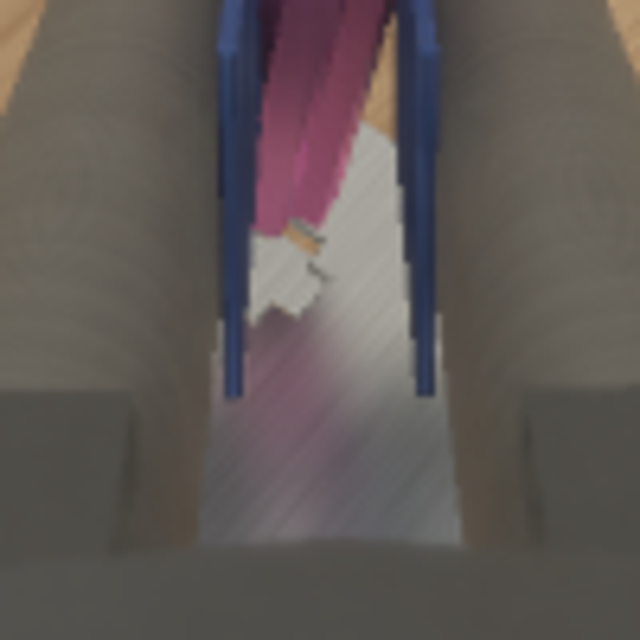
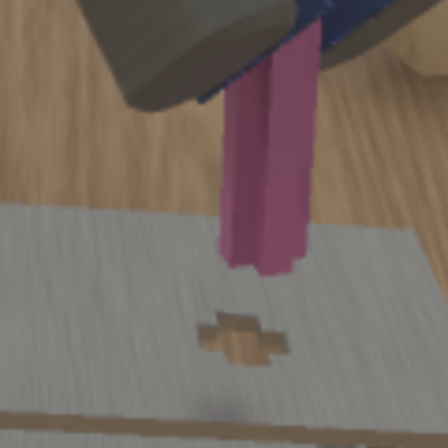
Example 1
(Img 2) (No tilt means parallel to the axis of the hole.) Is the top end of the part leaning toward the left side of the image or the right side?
Left side
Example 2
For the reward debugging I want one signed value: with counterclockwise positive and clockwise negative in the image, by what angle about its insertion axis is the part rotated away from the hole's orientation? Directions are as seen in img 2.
12°
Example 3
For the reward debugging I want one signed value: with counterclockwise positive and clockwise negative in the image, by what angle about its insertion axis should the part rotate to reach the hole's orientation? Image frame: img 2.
-12°
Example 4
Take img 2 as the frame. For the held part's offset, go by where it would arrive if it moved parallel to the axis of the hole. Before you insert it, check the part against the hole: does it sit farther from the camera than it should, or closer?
Closer
